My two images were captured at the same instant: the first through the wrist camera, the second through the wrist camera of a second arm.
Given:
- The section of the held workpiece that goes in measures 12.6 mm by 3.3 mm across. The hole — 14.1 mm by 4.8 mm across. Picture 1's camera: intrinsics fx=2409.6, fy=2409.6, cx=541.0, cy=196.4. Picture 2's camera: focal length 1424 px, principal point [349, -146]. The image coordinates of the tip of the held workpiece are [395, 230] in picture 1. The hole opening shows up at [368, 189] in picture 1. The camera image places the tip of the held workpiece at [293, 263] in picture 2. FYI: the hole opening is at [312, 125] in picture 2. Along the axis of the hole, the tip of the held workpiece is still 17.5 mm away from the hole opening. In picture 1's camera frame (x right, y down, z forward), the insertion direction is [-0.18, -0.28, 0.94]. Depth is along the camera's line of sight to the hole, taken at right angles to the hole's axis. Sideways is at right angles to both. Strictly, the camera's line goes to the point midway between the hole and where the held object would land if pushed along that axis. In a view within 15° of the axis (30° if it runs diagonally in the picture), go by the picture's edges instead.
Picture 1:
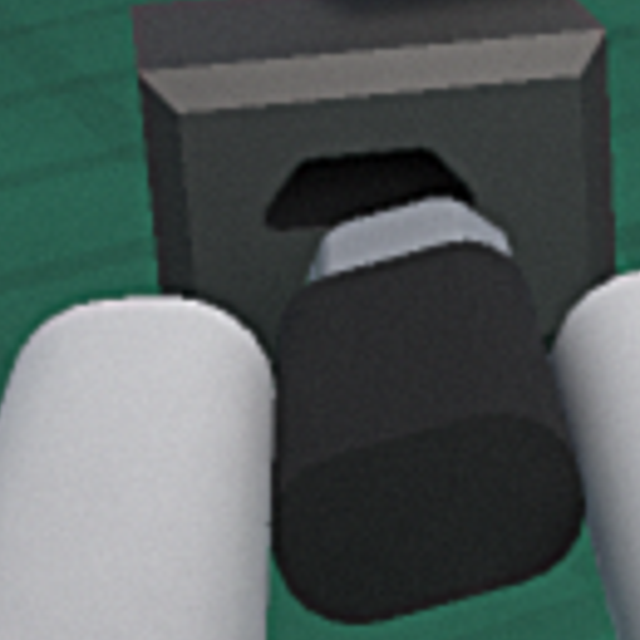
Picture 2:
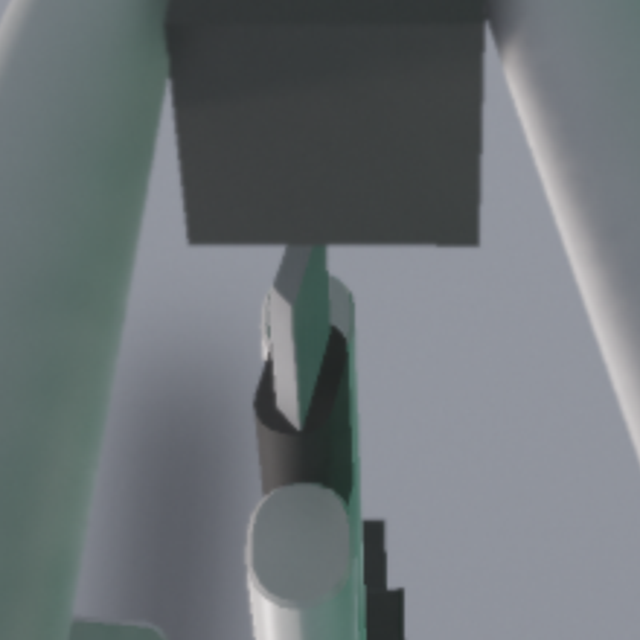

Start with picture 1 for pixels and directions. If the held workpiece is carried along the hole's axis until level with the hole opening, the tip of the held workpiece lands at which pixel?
[363, 154]

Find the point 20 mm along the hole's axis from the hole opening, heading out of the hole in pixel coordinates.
[406, 281]

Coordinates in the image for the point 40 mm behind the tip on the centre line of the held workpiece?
[425, 497]

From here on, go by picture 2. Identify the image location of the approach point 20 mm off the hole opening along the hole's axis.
[320, 283]

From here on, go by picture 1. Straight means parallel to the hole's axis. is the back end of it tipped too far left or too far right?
left

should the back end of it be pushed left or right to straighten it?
right

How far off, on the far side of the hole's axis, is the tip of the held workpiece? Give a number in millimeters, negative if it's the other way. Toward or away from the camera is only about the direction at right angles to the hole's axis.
-2.4

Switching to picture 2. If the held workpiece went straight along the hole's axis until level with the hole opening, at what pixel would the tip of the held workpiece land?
[285, 124]

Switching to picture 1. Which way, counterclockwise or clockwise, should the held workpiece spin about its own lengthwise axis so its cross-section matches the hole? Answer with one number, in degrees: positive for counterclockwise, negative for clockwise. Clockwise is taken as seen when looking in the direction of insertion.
-11.7

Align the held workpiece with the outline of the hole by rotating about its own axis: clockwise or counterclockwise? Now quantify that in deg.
clockwise, 11.7°
